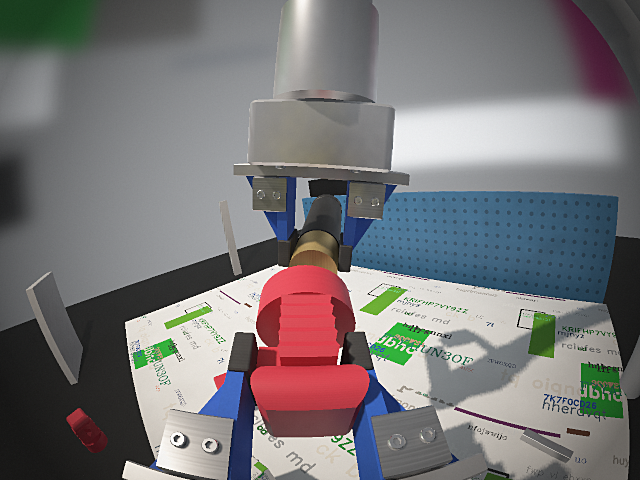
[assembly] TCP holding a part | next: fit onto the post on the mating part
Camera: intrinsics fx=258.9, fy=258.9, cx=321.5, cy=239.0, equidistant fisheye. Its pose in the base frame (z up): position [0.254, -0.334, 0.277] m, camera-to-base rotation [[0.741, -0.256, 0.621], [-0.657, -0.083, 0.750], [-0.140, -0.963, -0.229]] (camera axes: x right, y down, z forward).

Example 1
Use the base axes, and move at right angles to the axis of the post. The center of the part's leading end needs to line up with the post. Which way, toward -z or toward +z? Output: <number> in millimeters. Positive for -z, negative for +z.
2.1
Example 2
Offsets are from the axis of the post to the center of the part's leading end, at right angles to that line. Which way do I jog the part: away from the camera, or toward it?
away
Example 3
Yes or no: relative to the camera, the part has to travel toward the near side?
No
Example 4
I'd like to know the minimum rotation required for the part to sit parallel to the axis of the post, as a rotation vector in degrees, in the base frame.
[-2, 5, -8]
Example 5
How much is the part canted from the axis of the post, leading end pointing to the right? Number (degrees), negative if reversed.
-9.6
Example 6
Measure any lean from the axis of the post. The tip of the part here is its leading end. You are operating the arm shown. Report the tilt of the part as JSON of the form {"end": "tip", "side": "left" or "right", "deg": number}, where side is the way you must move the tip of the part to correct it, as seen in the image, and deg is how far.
{"end": "tip", "side": "right", "deg": 9.6}
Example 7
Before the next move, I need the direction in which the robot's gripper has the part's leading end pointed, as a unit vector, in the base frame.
[0.61, 0.75, 0.27]
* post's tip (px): (312, 271)
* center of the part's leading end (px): (305, 301)
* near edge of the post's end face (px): (317, 250)
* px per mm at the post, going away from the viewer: 1.7
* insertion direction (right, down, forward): [0.08, -0.42, 0.90]
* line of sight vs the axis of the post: 32.9 degrees
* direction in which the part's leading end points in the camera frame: [-0.07, -0.48, 0.88]
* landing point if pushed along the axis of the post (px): (312, 268)
